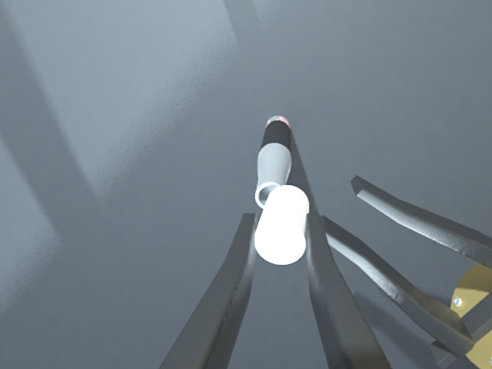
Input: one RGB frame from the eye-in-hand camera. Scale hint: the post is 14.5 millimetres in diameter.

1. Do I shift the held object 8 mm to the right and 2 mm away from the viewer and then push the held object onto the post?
No. That move goes the wrong way. Swing the held object's back end 7° to the right, pivoting on its leading end. Move the held object 8 mm to the left and 2 mm away from the viewer. Then slide it straight on.

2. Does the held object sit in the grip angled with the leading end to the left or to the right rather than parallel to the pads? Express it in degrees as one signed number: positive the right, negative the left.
+7

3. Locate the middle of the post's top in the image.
[270, 196]

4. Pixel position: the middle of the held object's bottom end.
[288, 204]

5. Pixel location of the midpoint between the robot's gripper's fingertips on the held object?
[281, 231]

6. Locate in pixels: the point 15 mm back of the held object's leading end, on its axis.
[283, 223]

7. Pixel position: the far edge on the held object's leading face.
[286, 222]

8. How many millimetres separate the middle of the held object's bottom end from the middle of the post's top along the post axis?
9 mm

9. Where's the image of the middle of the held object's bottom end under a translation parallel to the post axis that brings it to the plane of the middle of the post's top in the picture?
[288, 194]

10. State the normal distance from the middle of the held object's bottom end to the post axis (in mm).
8
